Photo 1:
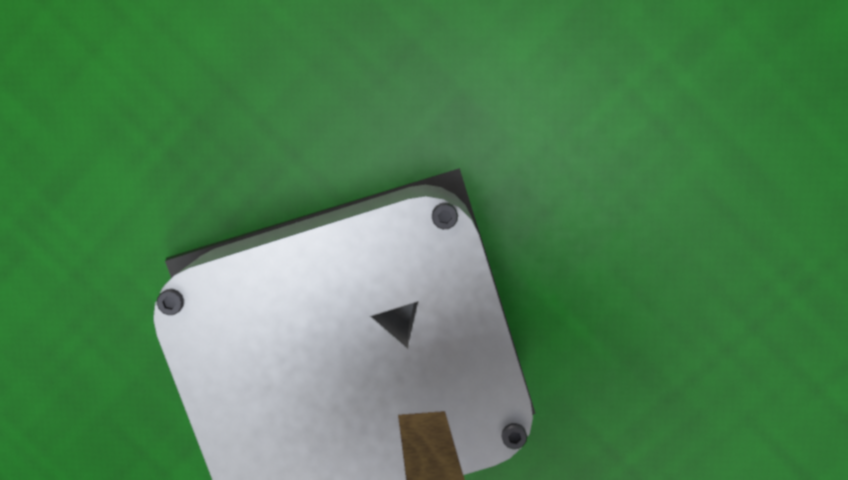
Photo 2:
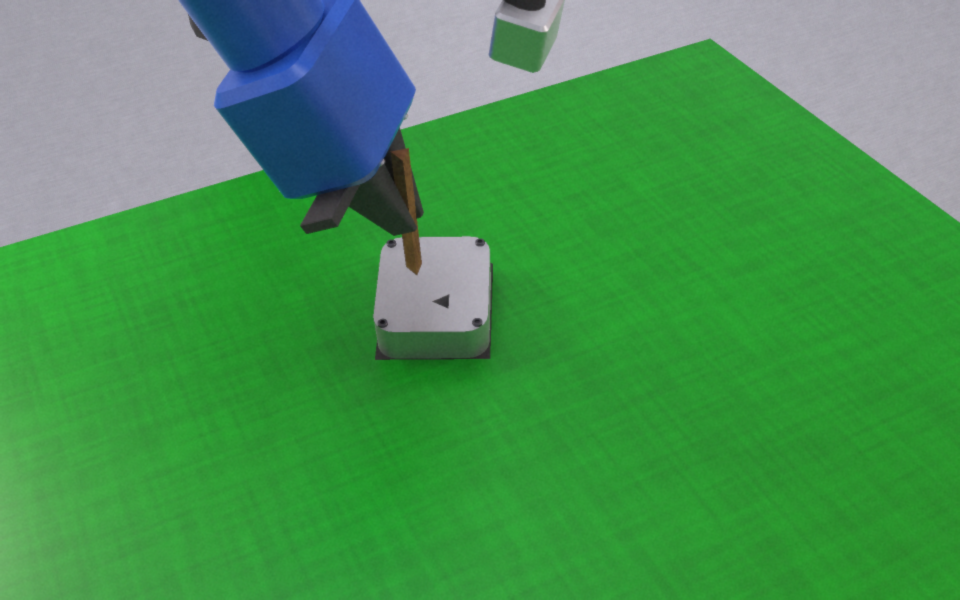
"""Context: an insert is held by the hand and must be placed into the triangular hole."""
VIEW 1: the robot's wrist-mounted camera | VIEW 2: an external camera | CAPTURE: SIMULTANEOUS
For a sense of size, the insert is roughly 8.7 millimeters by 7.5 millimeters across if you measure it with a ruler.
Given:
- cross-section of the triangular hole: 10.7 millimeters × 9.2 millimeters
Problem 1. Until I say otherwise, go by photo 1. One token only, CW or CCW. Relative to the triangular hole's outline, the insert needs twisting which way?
CCW
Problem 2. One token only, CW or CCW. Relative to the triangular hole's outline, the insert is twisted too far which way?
CW
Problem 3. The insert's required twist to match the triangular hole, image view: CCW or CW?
CCW
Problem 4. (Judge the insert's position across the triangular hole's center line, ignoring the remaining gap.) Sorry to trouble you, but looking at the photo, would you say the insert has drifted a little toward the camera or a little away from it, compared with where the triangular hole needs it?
away
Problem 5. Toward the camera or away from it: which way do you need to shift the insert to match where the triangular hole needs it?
Toward
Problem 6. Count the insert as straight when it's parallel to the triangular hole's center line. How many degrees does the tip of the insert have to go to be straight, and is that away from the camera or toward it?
2°, toward the camera
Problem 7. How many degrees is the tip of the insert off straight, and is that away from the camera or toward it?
2°, away from the camera
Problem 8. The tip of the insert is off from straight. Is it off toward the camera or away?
away
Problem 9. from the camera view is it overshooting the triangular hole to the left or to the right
to the right
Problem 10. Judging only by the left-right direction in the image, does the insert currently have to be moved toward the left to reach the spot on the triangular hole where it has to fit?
Yes
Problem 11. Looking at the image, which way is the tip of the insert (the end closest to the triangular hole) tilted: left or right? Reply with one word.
left
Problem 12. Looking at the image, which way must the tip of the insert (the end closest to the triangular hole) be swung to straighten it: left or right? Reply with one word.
right
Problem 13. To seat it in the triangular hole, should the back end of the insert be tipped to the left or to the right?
left
